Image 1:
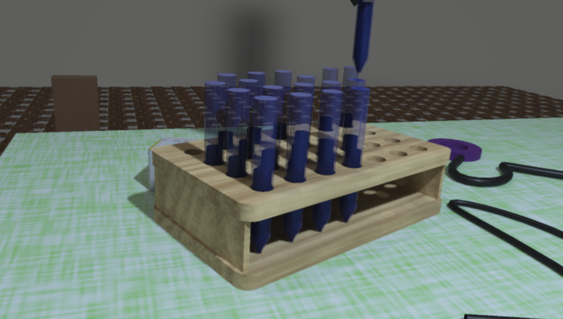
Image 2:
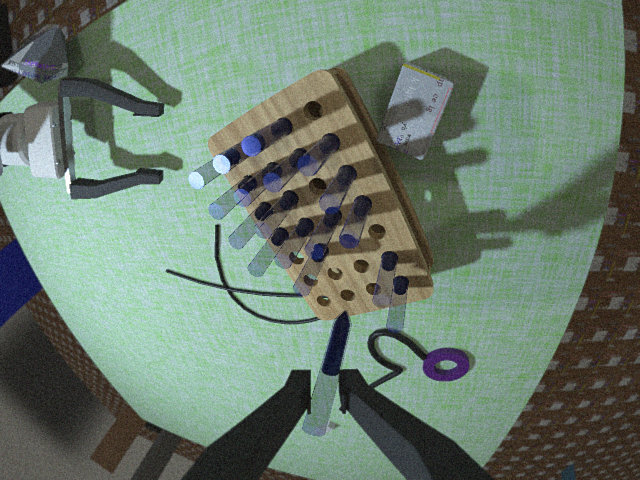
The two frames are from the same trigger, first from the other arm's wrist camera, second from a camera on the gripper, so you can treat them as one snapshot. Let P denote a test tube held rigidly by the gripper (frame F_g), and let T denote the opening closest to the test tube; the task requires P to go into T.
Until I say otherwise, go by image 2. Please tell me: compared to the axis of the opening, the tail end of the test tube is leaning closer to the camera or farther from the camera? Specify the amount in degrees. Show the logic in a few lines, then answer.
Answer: Tip at (345, 311)
50 mm back along its center line: (325, 388)
If it were straight, that would be at (320, 387)
The difference has a component of 0.1 px farther from the camera
At about 1.13 px/mm, that's 0.1 / 1.13 = 0.1 mm
Its tail end leans asin(0.1 / 50) = 0° that way
Final answer: 0 degrees
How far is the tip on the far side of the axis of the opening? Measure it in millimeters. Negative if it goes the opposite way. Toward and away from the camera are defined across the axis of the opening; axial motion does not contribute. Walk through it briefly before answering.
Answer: Image 2: tip at (345, 311), opening at (361, 266)
Image 1: tip at (358, 73), opening at (347, 136)
Let g be the gap along the axis, d the offset away from image 2's camera, and s the offset to the right in image 2
s ≈ -1.1 mm
In image 2 it looks 25.9 mm out along the axis: 0.6 g + 0.8 d = 25.9
In image 1 it looks 38.0 mm out along the axis: 0.97 g + 0.05 d + 0.25 s = 38.0
Solving: g = 39.3 mm, d = 2.9 mm
Final answer: 2.9
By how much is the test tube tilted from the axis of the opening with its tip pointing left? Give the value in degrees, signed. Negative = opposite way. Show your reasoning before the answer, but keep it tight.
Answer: Tip at (345, 311)
50 mm back along its center line: (325, 388)
If it were straight, that would be at (320, 387)
The difference has a component of 5.5 px right
At about 2.27 px/mm, that's 5.5 / 2.27 = 2.4 mm
Its tail end leans asin(2.4 / 50) = 3° that way, so its tip points left
Final answer: 3
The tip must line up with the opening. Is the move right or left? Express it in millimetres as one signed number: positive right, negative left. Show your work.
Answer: Tip at (345, 311), opening at (361, 266)
Gap along the axis ≈ 39.5 mm
Pushed straight in, it lands at (358, 268)
Its miss has a component of 1.7 px left
Scale that way ≈ 1.58 px/mm
Offset = 1.7 / 1.58 = 1.1 mm
Final answer: 1.1
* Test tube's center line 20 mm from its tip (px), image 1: (362, 38)
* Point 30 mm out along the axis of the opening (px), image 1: (352, 88)
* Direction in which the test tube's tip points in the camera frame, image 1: [-0.06, 0.96, 0.27]
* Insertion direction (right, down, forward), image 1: [-0.06, 0.95, 0.31]
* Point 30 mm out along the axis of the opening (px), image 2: (352, 297)
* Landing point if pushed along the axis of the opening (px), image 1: (351, 137)
